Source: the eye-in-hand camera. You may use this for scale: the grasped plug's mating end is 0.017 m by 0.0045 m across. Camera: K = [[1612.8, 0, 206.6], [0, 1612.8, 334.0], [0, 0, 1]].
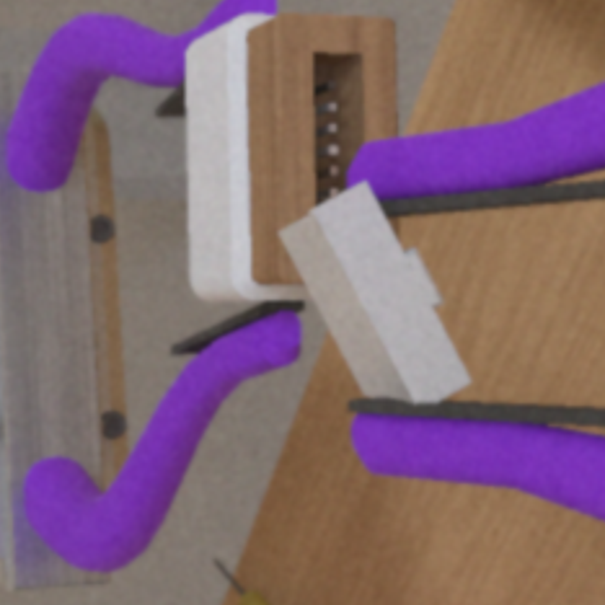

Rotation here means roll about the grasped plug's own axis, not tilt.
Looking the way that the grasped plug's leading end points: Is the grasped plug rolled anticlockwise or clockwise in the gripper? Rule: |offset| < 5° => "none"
Anticlockwise
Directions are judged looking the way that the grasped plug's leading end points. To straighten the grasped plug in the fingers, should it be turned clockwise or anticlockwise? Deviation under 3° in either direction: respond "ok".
Clockwise
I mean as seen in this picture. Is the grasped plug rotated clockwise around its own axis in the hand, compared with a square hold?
No
